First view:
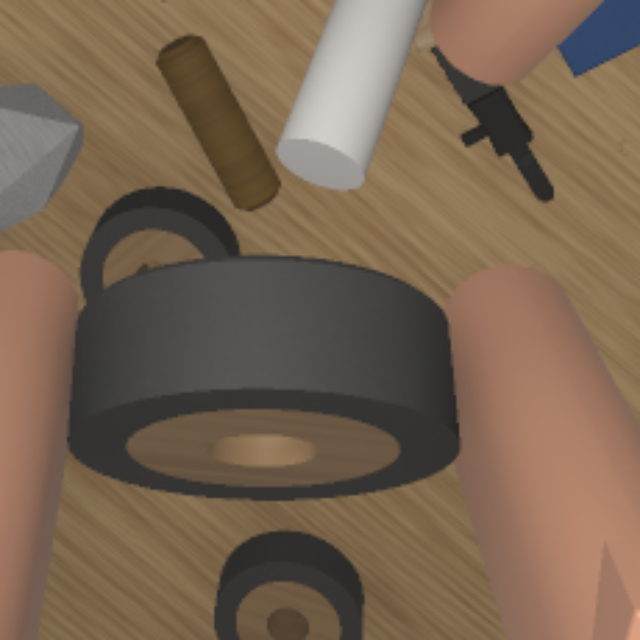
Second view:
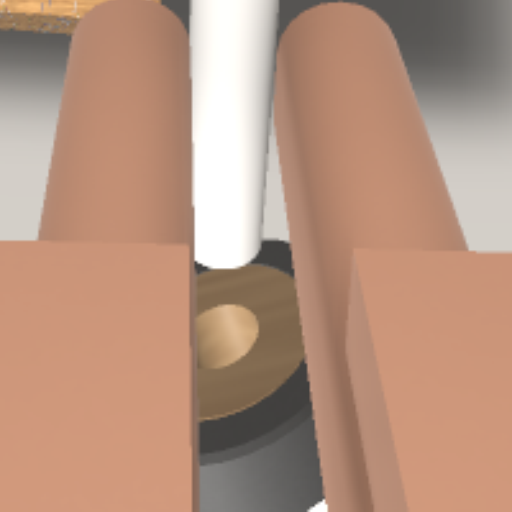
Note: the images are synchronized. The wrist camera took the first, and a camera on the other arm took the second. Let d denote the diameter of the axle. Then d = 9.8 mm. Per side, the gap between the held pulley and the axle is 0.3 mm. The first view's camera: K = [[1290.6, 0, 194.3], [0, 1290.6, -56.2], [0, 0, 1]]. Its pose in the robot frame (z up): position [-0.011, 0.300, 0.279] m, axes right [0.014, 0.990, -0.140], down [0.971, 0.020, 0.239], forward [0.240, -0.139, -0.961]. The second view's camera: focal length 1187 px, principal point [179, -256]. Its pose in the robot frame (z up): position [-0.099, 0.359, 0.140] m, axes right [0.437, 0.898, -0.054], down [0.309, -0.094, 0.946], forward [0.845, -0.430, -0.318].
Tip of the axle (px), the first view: [319, 164]
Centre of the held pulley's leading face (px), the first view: [261, 325]
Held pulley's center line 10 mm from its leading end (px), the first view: [262, 429]
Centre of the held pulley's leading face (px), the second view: [219, 336]
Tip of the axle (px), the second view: [221, 237]
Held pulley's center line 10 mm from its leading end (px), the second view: [241, 395]
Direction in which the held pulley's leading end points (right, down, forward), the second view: [-0.31, -0.92, -0.26]
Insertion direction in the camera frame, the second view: [0.03, -0.92, -0.38]
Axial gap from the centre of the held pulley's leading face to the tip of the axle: 18.1 mm
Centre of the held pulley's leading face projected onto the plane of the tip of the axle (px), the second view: [225, 228]
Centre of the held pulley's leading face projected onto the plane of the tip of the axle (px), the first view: [319, 171]
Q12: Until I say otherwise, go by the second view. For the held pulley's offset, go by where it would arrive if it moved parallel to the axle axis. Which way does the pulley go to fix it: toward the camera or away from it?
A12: Toward the camera, 1.4 mm.
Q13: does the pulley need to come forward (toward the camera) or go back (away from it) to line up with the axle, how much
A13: forward, 1.4 mm
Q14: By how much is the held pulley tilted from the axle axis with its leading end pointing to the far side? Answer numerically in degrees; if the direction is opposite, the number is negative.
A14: 5
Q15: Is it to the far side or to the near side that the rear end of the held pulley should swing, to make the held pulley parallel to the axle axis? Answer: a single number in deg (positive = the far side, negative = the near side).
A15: 5
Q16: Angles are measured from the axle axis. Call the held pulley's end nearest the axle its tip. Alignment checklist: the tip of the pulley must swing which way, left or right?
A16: right
